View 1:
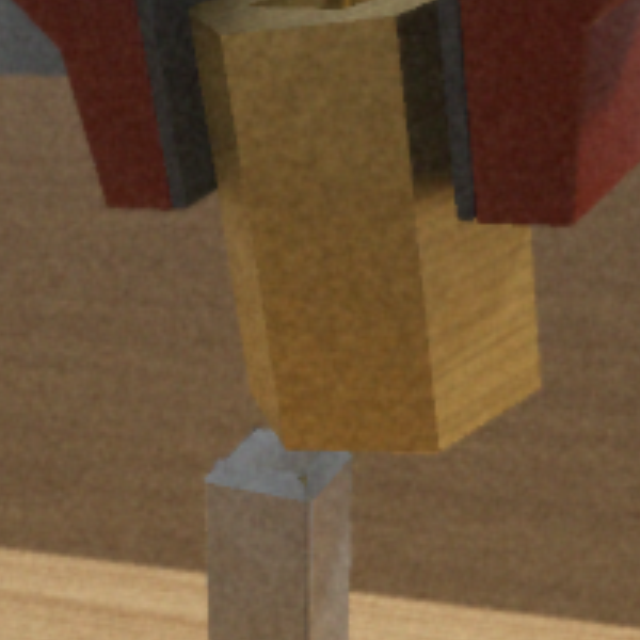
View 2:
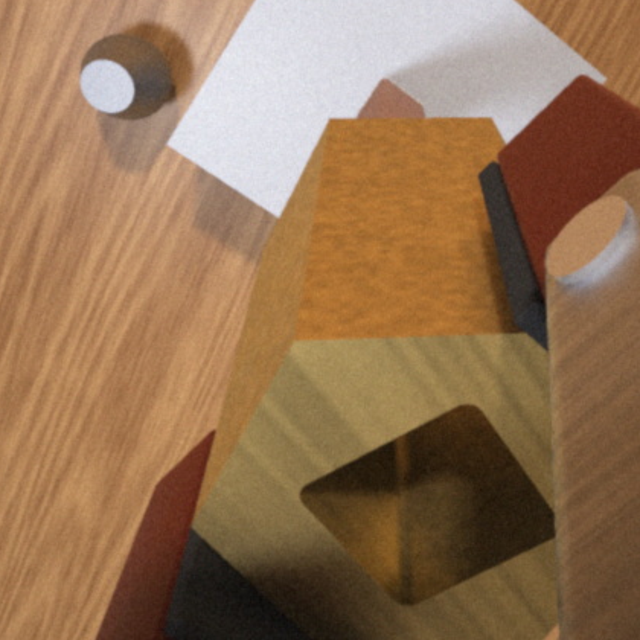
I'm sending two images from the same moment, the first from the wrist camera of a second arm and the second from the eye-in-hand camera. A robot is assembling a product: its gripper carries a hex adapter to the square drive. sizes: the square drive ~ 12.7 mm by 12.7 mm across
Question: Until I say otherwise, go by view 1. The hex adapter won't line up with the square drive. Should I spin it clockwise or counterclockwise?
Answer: Spin it 23° counterclockwise.
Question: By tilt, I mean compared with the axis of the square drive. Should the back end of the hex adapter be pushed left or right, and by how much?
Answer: Right, 8°
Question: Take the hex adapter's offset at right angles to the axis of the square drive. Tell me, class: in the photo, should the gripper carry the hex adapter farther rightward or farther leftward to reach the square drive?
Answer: It should carry it farther leftward.
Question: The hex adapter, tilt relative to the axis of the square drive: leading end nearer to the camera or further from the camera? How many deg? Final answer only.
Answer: further, 2°
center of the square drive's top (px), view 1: (278, 450)
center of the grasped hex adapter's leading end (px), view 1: (389, 391)
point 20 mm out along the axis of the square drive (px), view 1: (278, 275)
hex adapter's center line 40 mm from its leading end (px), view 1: (344, 7)
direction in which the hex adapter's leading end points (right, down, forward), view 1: [0.20, 0.87, 0.46]
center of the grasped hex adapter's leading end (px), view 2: (415, 244)
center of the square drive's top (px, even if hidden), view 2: (391, 322)
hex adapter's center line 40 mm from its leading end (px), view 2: (434, 495)
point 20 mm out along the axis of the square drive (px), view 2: (391, 398)
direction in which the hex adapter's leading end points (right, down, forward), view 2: [-0.13, -0.55, 0.83]
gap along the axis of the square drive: 6.9 mm
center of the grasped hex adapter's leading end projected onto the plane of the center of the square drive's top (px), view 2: (413, 227)
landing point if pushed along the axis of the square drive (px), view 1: (387, 450)
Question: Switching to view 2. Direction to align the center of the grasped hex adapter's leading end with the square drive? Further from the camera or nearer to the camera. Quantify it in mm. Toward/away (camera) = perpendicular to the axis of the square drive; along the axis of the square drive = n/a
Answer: further, 11.3 mm
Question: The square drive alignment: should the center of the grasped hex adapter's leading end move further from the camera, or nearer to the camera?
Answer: further
